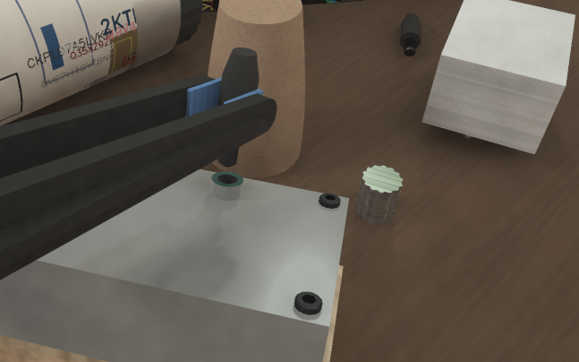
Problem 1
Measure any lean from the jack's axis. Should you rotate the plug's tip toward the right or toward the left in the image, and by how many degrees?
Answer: Toward the right, 3°

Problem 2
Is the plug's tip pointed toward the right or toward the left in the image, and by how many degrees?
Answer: Toward the left, 3°

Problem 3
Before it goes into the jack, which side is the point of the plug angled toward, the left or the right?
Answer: It's angled toward the left.

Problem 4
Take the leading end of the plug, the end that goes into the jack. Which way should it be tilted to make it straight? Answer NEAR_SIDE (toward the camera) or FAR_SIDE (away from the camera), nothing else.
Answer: NEAR_SIDE

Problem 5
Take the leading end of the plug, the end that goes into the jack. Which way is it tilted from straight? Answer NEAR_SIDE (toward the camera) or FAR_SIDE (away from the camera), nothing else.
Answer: FAR_SIDE

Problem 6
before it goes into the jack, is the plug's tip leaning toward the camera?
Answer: no

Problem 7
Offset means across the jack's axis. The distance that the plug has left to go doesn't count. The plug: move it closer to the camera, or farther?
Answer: Closer

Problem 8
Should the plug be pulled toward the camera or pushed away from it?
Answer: pulled

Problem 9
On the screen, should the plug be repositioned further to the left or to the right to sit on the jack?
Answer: It should be repositioned further to the right.

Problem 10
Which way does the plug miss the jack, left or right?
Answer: left

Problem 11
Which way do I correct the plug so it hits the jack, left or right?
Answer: right
